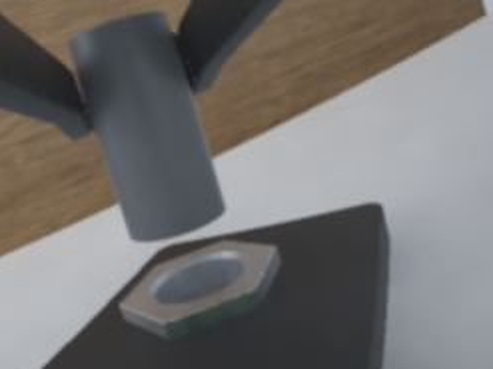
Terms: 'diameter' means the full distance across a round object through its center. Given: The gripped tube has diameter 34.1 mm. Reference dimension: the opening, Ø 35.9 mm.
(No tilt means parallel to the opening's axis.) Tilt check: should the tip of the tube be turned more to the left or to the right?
right
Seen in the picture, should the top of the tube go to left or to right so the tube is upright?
left
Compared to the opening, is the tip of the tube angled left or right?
Left.
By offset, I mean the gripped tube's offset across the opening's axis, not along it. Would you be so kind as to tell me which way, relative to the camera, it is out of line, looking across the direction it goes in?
Toward the camera
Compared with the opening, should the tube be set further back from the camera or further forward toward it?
Further back
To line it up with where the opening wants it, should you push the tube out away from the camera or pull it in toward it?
Push out
